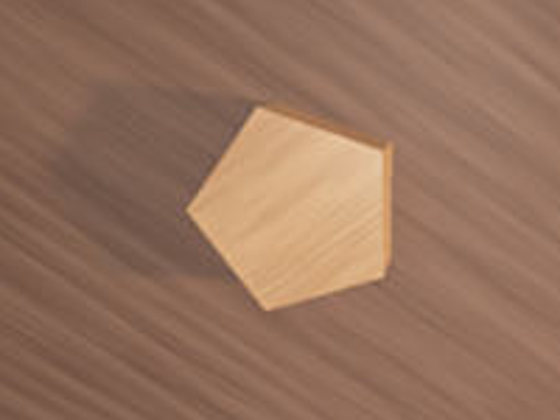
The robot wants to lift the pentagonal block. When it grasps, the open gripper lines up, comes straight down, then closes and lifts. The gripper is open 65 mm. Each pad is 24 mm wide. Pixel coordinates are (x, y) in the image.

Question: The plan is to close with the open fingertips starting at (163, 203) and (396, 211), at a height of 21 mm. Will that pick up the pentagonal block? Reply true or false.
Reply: true
